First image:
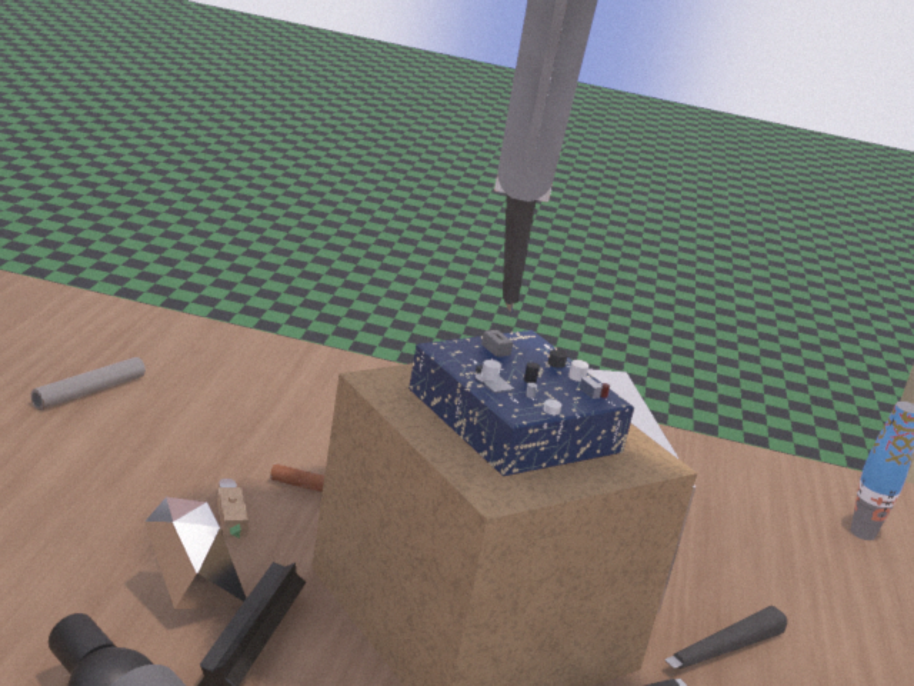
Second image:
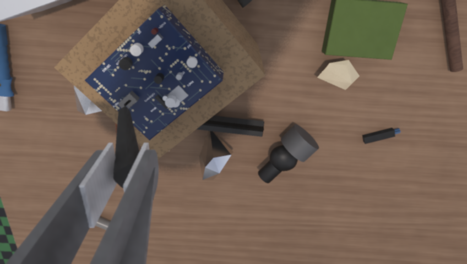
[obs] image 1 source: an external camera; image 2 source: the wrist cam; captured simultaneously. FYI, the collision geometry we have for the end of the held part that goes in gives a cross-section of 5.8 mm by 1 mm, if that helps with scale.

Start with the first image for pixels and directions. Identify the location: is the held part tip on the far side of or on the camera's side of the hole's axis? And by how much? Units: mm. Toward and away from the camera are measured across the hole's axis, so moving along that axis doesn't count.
camera's side, 2.4 mm
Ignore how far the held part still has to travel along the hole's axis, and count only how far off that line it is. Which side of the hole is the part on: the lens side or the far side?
the lens side
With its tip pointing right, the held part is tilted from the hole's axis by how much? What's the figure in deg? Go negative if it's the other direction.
+4.0
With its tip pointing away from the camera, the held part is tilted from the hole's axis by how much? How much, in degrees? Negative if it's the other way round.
+18.1
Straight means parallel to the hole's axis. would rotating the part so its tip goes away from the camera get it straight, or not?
no
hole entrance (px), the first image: (498, 336)
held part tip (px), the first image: (509, 308)
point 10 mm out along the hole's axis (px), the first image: (503, 313)
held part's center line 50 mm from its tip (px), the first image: (520, 205)
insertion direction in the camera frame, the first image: [-0.16, 0.89, 0.42]
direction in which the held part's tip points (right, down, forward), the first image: [-0.05, 0.74, 0.68]
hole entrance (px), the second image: (127, 102)
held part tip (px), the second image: (124, 108)
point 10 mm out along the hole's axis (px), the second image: (122, 109)
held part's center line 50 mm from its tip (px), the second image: (127, 152)
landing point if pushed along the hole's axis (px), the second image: (130, 99)
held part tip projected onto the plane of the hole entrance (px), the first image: (503, 339)
